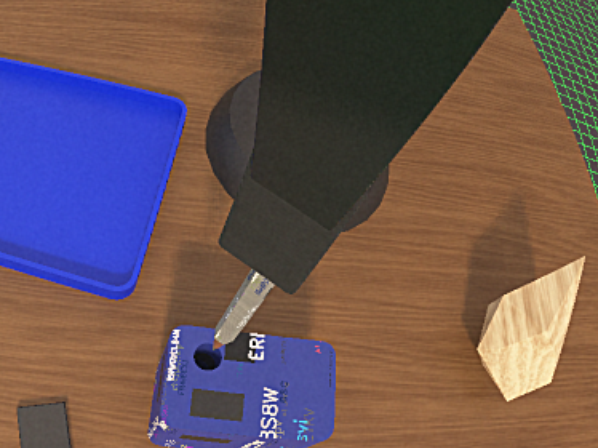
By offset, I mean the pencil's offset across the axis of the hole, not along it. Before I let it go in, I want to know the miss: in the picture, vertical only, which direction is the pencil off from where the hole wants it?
Down
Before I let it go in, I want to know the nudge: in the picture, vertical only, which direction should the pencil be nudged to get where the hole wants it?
Up
